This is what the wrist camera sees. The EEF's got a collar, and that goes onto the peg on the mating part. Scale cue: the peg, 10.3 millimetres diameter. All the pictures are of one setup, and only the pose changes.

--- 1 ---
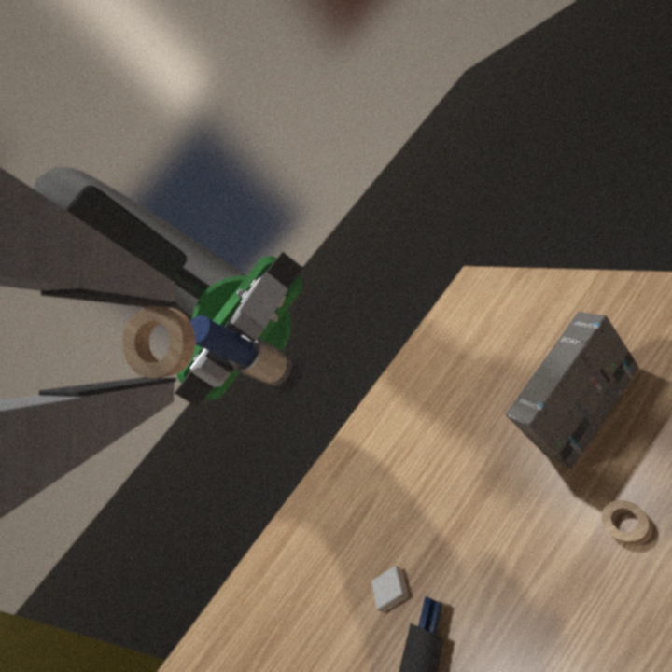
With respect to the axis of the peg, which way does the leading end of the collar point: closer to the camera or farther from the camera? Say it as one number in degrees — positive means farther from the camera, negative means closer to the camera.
15

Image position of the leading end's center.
(166, 341)

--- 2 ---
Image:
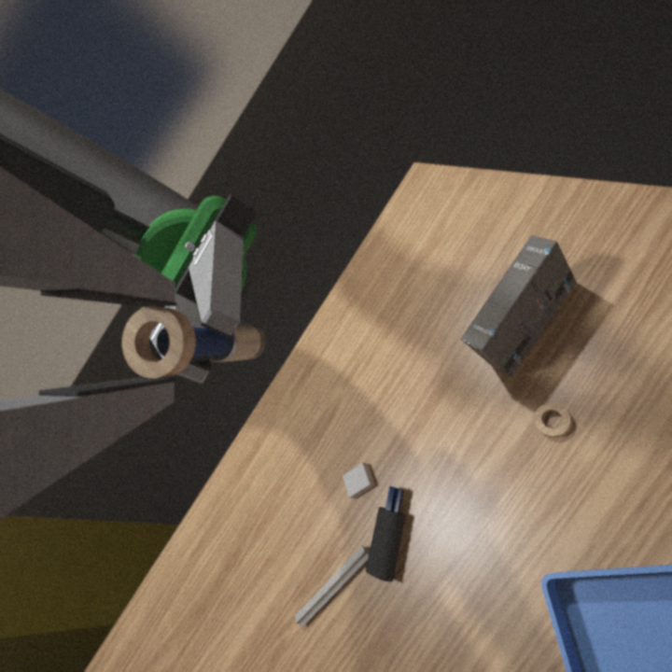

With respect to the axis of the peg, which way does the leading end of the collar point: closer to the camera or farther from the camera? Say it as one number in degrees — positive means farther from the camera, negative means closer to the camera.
0

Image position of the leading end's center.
(166, 341)

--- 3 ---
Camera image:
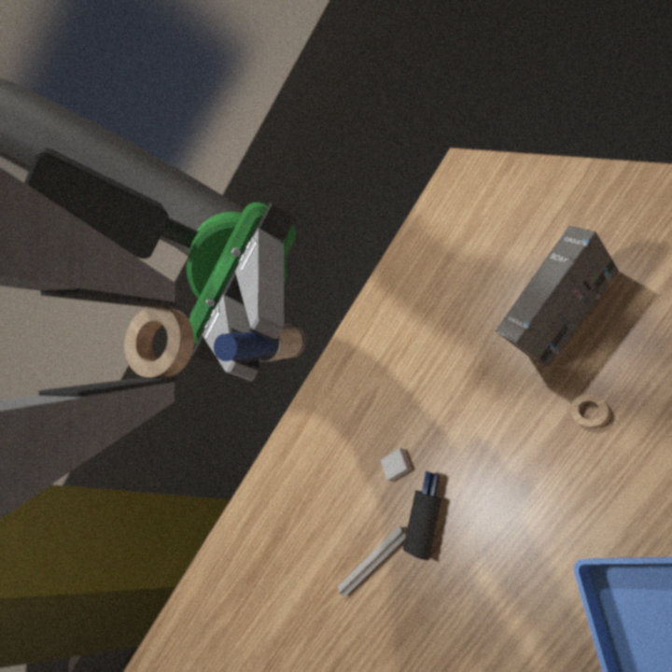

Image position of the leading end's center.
(167, 343)

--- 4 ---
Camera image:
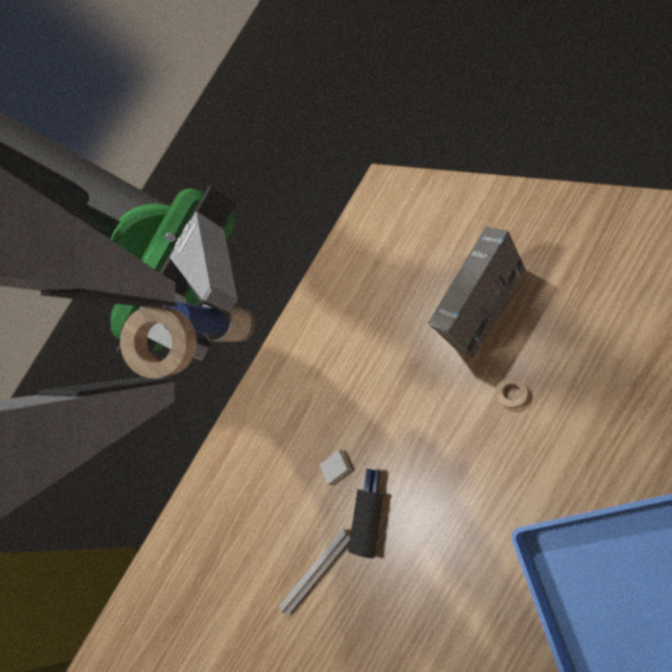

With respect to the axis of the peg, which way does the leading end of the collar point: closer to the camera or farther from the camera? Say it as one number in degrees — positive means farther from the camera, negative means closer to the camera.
-1

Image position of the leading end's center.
(165, 341)

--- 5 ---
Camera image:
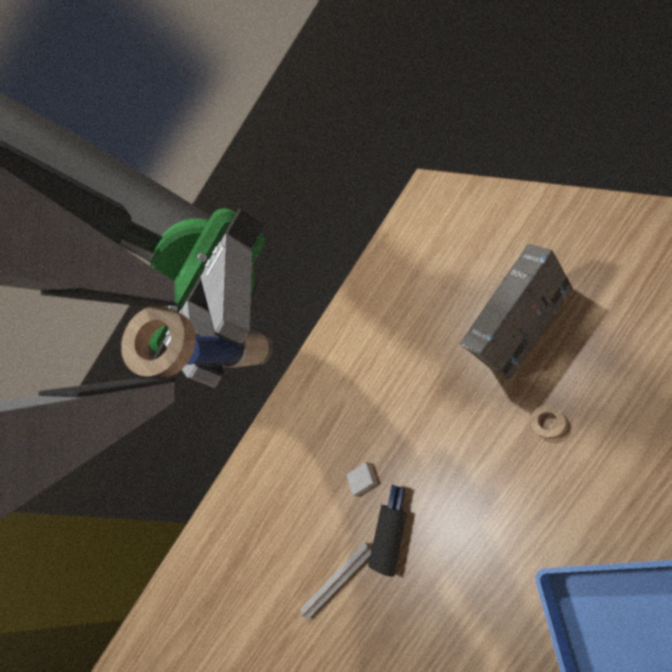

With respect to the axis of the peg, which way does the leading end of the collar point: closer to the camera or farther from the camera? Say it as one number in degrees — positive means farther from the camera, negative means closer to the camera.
2

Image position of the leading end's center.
(165, 344)
